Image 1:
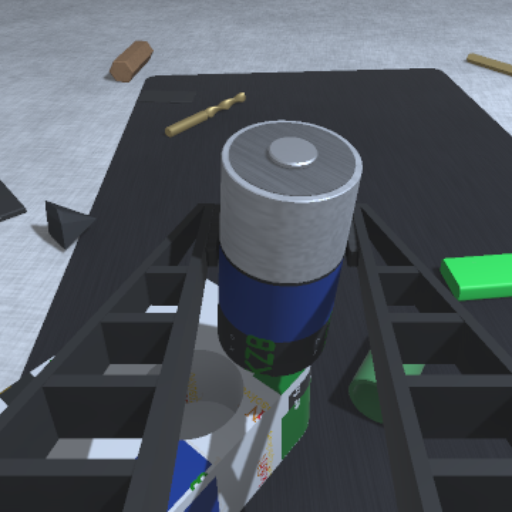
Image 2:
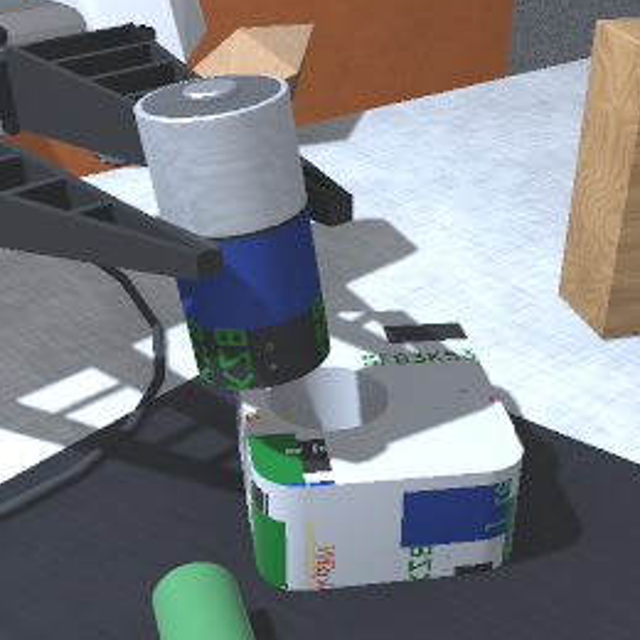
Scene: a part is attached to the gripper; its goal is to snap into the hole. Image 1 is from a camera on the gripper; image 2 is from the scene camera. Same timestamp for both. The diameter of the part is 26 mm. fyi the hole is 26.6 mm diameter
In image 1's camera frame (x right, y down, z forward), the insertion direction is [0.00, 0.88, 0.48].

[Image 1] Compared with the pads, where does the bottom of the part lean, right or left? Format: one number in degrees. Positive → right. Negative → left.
-5

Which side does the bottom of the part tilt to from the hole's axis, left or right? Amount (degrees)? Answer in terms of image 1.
left, 4°

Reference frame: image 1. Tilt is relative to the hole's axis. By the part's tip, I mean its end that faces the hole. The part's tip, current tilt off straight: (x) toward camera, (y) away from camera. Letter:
y

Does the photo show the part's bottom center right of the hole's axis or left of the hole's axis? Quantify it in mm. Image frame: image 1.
right, 20.7 mm

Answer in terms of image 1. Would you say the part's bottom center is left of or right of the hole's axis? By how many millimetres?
right, 20.7 mm
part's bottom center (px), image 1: (272, 328)
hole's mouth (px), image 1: (190, 390)
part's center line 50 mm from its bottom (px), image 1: (292, 155)
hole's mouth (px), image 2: (328, 396)
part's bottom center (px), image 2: (264, 356)
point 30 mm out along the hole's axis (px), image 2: (329, 269)
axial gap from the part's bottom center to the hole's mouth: 19.1 mm
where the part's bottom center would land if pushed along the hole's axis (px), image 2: (267, 438)
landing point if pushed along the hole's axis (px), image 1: (273, 383)
